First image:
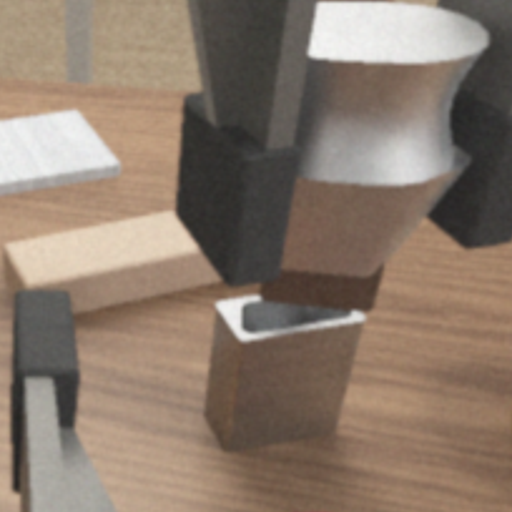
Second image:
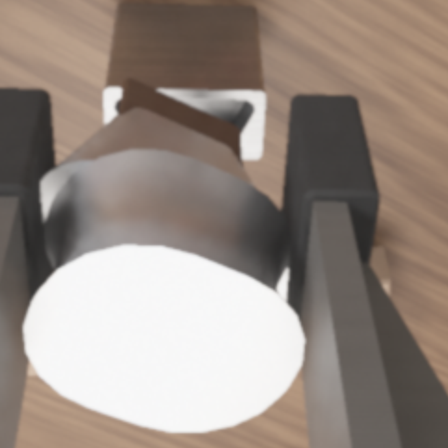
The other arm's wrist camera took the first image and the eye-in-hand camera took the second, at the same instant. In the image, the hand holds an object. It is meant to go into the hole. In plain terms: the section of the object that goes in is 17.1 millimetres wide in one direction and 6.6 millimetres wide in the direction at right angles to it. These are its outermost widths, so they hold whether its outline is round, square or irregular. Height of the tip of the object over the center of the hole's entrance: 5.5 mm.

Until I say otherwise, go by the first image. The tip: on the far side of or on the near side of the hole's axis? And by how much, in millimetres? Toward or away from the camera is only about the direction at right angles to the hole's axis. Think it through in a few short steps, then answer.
The first image: tip at [315, 296], hole at [289, 311]
The second image: tip at [173, 120], hole at [184, 124]
Let g be the gap along the axis, d the offset away from the first image's camera, and s the offset to the right in the first image
s ≈ 3.5 mm
In the first image it looks 2.9 mm out along the axis: 0.83 g + 0.56 d - 0.01 s = 2.9
In the second image it looks -1.4 mm across the axis (right is positive): -0.52 d - 0.85 s = -1.4
Solving: g = 5.6 mm, d = -3.0 mm
Answer: near side, 3.0 mm
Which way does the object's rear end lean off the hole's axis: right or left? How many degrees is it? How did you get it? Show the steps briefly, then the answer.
Tip at [315, 296]
30 mm back along its center line: [352, 112]
If it were straight, that would be at [352, 112]
The difference has a component of 0.0 px right
At about 7.75 px/mm, that's 0.0 / 7.75 = 0.0 mm
Its rear end leans asin(0.0 / 30) = 0° that way
Answer: 0°
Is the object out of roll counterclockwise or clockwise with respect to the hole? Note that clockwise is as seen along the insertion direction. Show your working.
Across its tip, its midline runs from [263, 290] to [368, 301]
Matched to the hole, that would run from [267, 304] to [361, 288]
So it's rolled about 27° clockwise
Answer: clockwise
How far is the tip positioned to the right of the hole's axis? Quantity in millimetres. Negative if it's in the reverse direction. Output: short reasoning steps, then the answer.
Tip at [315, 296], hole at [289, 311]
Gap along the axis ≈ 5.5 mm
Pushed straight in, it lands at [309, 324]
Its miss has a component of 22.1 px right
Scale that way ≈ 6.36 px/mm
Offset = 22.1 / 6.36 = 3.5 mm
Answer: 3.5
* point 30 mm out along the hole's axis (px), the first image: [320, 139]
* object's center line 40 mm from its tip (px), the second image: [165, 338]
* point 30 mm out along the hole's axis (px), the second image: [181, 269]
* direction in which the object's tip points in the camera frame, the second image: [-0.03, -0.61, 0.79]
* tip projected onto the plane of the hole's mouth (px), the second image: [174, 97]
